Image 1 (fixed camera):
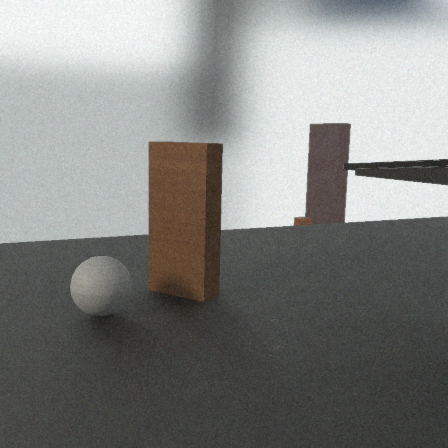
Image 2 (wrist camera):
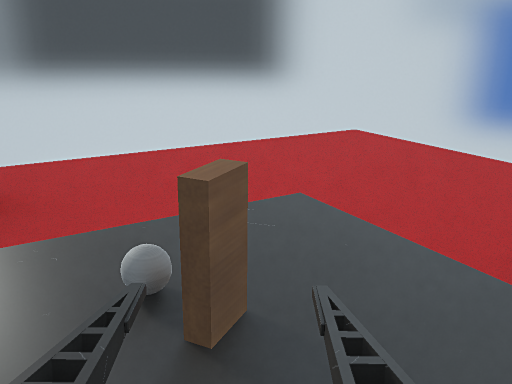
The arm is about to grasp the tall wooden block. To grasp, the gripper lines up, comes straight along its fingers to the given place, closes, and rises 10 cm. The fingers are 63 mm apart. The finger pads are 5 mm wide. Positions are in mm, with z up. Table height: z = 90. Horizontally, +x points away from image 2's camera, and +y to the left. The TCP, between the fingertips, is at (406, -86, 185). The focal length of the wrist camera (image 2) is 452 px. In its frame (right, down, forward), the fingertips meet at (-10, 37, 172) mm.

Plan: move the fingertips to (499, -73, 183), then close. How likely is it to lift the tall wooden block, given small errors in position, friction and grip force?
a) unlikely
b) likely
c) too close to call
a

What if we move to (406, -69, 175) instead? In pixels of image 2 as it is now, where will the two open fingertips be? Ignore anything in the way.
(103, 310) and (266, 312)

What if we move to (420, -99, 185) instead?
(185, 271) and (339, 274)
